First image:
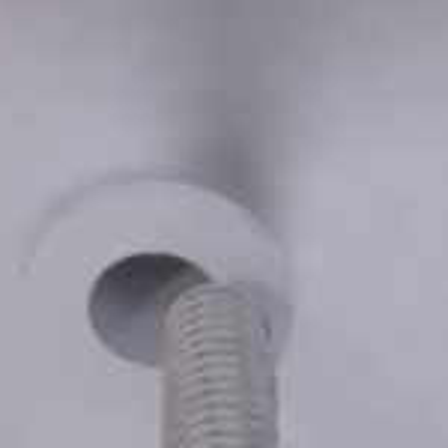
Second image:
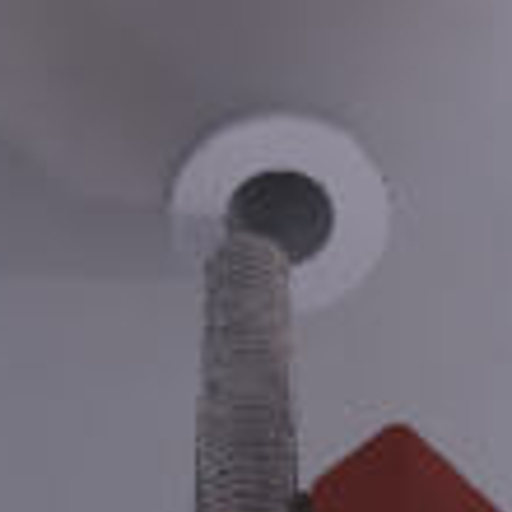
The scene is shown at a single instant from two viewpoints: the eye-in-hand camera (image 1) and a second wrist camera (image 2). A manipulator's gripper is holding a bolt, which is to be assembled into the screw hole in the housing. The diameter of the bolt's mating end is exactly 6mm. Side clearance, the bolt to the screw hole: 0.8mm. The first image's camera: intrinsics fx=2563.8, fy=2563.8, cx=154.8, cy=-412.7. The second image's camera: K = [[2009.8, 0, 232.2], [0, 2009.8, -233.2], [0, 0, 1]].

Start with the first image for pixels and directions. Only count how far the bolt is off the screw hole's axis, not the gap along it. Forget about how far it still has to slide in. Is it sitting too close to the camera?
Yes
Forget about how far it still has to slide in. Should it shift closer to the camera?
No
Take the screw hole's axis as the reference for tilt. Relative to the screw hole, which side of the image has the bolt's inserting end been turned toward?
Left
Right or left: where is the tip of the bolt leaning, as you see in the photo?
left
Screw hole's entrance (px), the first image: (156, 310)
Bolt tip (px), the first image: (218, 327)
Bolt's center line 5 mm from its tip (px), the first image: (219, 385)
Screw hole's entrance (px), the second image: (279, 218)
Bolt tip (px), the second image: (247, 269)
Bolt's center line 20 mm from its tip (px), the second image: (246, 464)
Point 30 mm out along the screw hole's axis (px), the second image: (305, 497)
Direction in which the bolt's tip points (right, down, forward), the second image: [0.01, -0.33, 0.94]
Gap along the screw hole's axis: 2.0 mm
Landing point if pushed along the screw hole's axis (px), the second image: (246, 254)
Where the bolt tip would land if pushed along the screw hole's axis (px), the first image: (219, 304)
